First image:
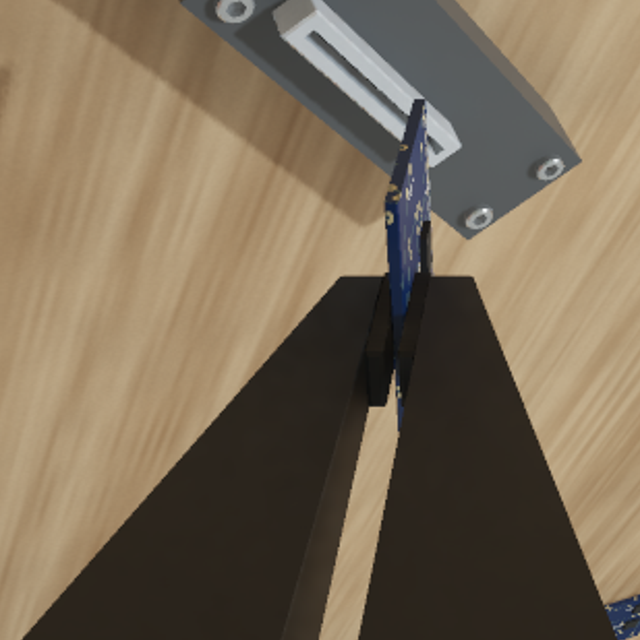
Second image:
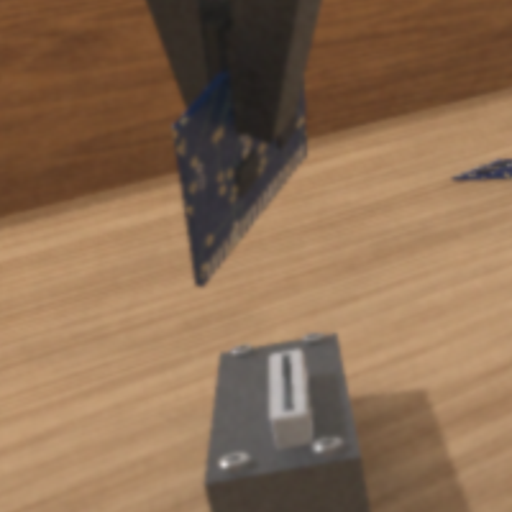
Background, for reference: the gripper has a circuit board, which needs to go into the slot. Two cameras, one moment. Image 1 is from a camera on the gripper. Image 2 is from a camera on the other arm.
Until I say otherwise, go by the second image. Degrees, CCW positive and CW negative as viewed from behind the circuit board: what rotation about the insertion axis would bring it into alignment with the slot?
33°
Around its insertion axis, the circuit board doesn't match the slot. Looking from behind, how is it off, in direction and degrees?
Clockwise by 33°
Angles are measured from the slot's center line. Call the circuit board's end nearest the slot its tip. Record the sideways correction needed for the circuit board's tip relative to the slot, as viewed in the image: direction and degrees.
Right, 5°
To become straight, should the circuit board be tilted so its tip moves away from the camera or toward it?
It should be tilted so its tip moves toward the camera.
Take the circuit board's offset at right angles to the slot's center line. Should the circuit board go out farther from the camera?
Yes
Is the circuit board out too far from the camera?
No
